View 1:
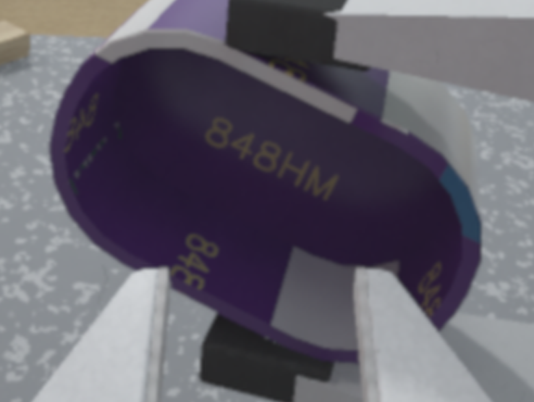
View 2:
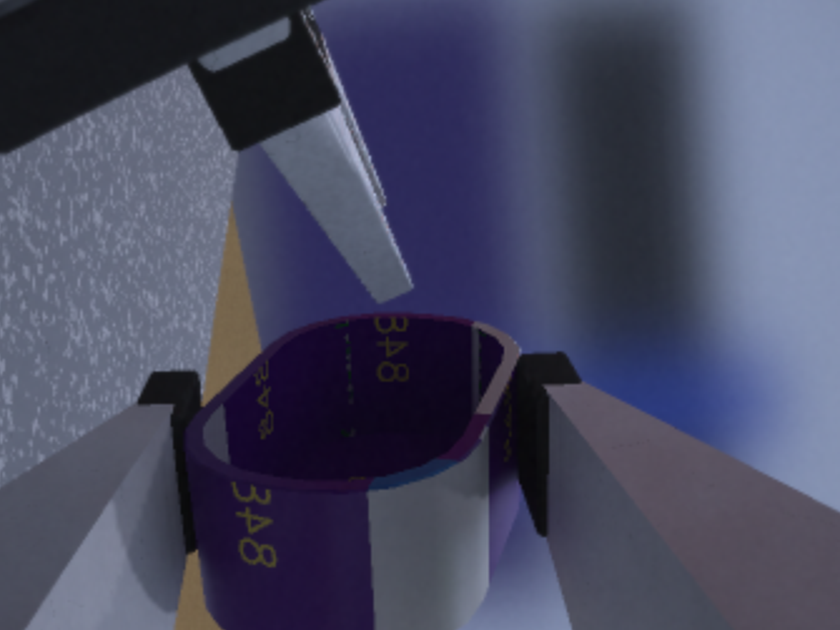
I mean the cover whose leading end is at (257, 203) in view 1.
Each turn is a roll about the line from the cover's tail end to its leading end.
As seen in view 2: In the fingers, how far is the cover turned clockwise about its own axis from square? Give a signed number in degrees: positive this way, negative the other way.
+19

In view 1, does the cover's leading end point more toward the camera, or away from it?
Toward

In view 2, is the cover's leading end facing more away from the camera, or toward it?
Toward
